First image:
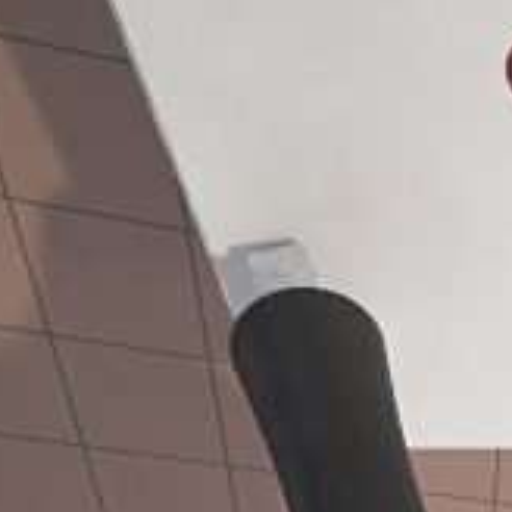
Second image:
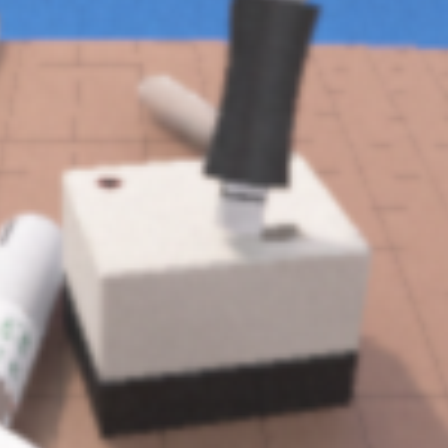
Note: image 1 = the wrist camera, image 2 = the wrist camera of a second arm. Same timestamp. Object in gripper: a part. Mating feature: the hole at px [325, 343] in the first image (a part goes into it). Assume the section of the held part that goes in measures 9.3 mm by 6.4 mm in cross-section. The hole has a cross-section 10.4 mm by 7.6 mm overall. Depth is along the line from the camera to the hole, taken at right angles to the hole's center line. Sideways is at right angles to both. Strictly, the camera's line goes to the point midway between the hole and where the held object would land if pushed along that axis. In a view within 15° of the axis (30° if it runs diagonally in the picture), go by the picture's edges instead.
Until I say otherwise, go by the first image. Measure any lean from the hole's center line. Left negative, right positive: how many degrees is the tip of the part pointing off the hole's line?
-20°
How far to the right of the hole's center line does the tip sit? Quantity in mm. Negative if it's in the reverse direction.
-5.5
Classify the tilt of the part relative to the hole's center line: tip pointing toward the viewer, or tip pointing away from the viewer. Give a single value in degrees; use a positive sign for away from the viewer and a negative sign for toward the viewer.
-5
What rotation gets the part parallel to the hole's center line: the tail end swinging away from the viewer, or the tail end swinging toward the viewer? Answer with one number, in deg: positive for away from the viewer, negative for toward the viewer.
-5
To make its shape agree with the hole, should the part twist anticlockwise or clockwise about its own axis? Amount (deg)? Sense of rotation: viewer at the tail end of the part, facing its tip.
0°
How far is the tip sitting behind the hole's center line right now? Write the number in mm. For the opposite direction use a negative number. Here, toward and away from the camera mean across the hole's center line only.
-9.8
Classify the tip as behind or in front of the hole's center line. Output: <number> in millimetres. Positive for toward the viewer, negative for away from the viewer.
9.8
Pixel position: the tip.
(286, 276)
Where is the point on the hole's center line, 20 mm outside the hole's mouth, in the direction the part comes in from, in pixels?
(306, 459)
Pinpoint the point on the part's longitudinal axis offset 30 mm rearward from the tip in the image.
(352, 493)
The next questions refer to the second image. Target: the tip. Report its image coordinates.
(236, 230)
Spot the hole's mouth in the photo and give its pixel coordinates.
(281, 231)
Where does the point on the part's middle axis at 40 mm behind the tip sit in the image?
(267, 52)
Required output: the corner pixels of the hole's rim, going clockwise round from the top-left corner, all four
(254, 225), (297, 221), (308, 237), (265, 241)
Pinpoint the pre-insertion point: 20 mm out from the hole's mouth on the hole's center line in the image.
(288, 152)
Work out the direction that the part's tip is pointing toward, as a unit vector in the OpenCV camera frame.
[-0.15, 0.95, 0.28]
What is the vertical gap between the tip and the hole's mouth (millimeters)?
2.2 mm
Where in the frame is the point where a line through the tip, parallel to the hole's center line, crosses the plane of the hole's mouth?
(236, 238)
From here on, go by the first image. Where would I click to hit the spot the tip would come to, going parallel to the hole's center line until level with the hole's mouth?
(289, 264)
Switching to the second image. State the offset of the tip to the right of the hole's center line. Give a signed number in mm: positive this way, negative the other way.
-10.1
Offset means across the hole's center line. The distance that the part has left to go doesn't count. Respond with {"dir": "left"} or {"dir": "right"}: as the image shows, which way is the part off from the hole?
{"dir": "left"}
